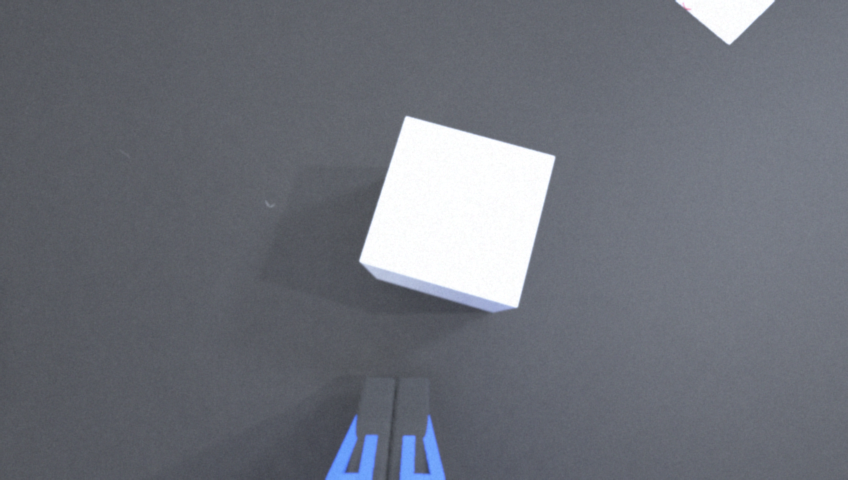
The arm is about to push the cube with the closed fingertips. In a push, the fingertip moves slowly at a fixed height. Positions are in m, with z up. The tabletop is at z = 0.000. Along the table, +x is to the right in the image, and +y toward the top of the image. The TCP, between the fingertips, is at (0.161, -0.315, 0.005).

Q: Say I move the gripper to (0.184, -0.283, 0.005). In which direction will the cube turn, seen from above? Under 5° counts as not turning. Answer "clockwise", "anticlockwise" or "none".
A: anticlockwise

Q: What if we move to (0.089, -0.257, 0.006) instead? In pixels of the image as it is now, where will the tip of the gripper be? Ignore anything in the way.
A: (127, 167)
